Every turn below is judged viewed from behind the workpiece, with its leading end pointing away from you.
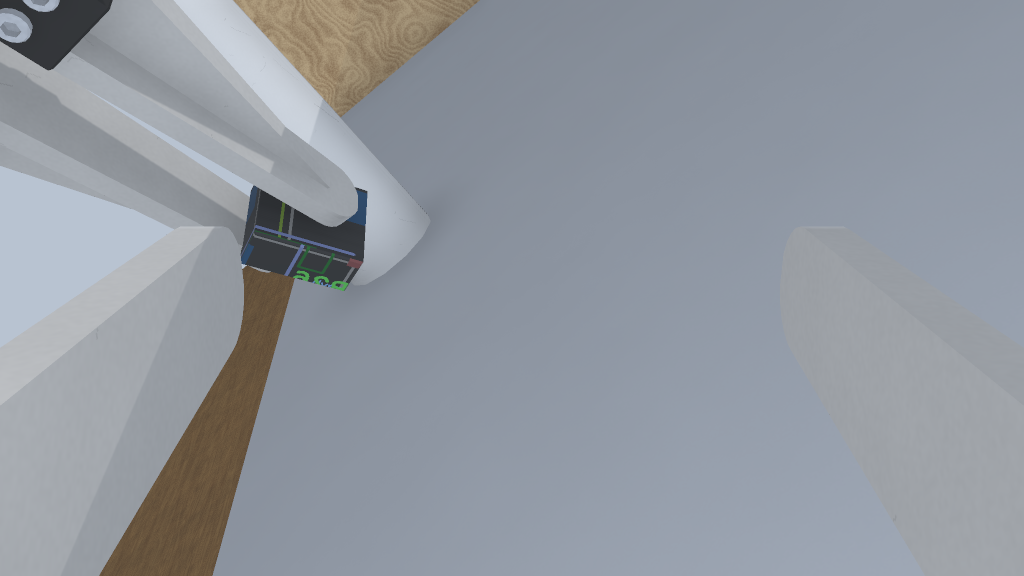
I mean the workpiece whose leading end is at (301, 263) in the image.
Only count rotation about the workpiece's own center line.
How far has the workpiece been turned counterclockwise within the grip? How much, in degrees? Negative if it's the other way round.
-21

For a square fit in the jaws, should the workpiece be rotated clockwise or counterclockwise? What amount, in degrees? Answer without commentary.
Counterclockwise, 21 deg
